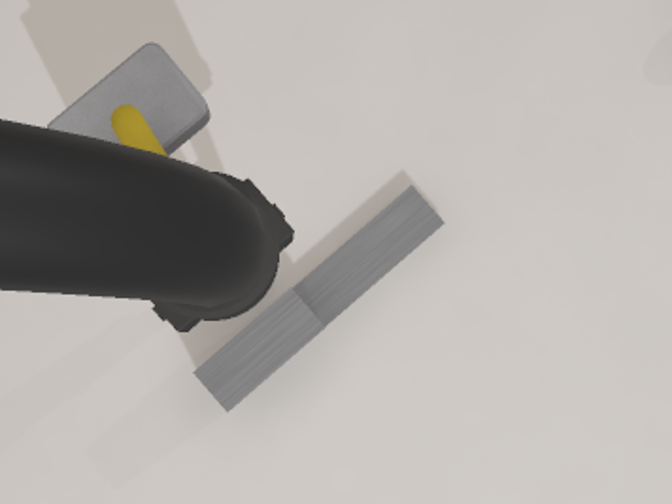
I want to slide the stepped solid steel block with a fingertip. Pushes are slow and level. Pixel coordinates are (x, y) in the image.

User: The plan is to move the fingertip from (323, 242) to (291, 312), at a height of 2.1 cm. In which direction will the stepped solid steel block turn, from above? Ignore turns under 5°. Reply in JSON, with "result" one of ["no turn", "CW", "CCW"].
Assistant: {"result": "no turn"}
